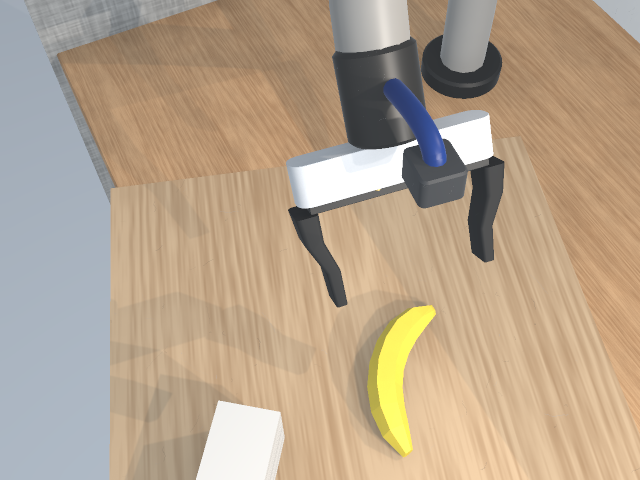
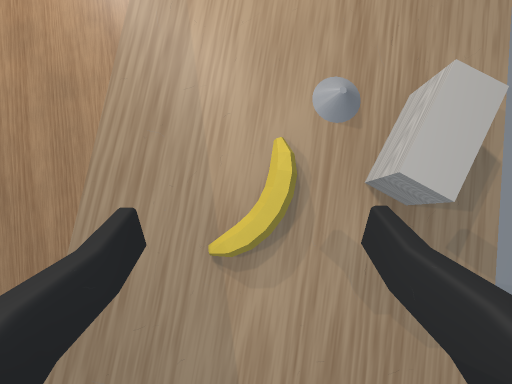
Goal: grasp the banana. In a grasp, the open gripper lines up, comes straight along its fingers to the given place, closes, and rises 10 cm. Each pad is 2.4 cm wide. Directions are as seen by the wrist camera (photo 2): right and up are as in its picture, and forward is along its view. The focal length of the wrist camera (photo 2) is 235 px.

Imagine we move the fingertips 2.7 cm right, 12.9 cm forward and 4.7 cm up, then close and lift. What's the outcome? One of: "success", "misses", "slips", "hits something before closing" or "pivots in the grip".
success

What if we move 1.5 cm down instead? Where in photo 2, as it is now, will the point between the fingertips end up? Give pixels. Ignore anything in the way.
(254, 258)

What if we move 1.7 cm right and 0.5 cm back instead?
(291, 229)

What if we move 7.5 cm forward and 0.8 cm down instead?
(254, 223)

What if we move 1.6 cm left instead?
(220, 227)

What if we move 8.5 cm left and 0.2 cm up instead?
(75, 223)

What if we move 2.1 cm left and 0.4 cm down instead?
(210, 236)

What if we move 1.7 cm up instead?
(254, 191)

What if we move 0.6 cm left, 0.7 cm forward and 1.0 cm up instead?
(241, 206)
